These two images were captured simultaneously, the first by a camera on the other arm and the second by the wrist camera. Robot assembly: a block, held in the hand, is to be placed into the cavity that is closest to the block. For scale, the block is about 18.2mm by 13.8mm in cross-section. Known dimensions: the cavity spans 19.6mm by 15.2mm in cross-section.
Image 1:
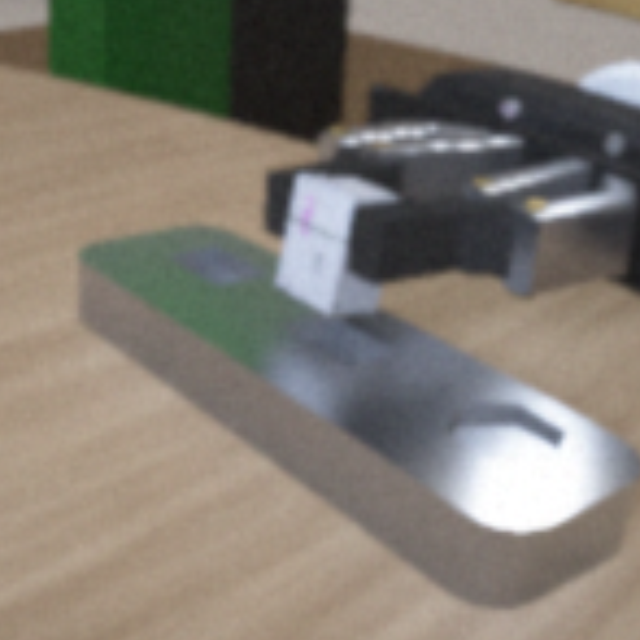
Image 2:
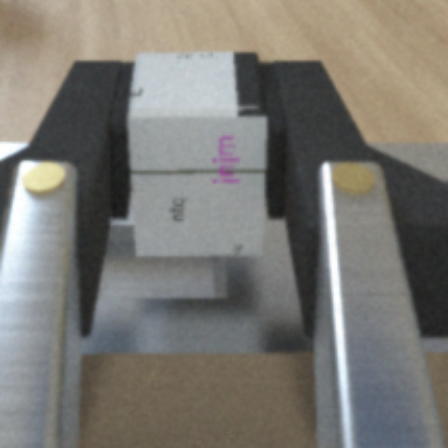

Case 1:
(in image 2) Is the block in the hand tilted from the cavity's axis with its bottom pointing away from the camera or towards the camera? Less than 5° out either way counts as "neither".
away
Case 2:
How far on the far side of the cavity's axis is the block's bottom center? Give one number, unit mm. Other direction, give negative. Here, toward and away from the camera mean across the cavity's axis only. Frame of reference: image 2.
-0.6
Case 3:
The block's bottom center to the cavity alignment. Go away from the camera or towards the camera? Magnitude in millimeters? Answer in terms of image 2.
0.6 mm away
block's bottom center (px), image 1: [325, 300]
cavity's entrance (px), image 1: [345, 336]
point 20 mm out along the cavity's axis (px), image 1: [353, 249]
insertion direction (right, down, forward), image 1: [0.01, 0.87, 0.50]
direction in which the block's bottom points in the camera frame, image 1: [-0.13, 0.89, 0.44]
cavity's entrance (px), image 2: [150, 249]
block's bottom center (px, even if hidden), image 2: [199, 220]
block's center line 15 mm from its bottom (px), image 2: [198, 143]
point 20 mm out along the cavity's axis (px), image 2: [147, 135]
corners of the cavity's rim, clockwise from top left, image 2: [93, 216], [211, 215], [214, 288], [79, 289]
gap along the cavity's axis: 5.5 mm
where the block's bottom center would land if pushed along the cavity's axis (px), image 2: [199, 251]
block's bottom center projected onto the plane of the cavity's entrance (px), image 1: [323, 323]
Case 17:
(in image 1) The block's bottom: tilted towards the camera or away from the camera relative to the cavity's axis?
towards
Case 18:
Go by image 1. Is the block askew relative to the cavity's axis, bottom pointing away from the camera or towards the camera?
towards
